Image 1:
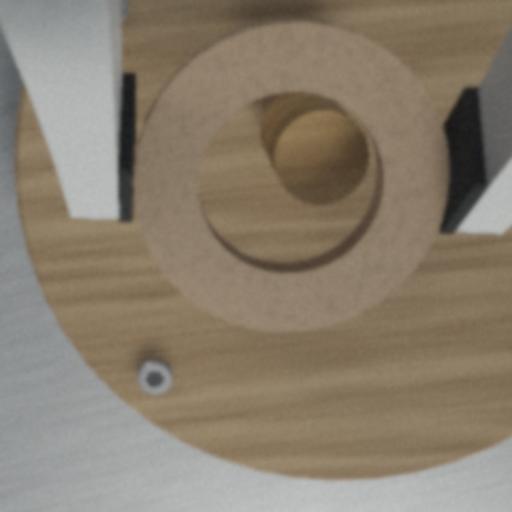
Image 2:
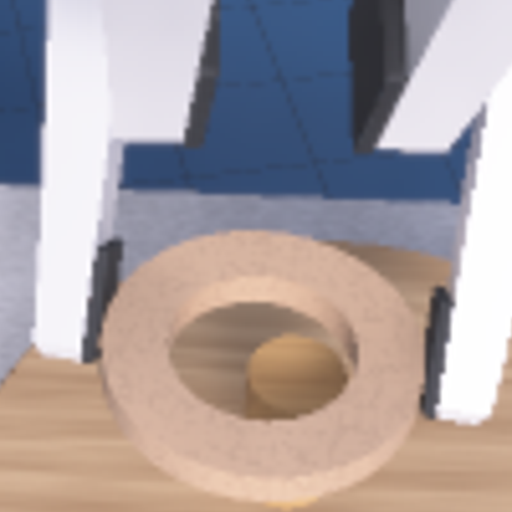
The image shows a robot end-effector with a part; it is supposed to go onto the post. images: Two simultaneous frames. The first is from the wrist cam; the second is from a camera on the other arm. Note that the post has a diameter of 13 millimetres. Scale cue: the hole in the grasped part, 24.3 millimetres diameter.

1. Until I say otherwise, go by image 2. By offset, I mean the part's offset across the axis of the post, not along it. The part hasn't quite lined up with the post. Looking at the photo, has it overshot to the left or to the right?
It has overshot to the left.
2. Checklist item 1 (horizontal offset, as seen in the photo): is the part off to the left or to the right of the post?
Left
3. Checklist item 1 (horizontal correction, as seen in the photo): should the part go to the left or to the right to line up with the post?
Right
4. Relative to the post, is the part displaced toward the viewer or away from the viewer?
Toward the viewer
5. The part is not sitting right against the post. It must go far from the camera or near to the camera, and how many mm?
Far from the camera, by 2.2 mm.
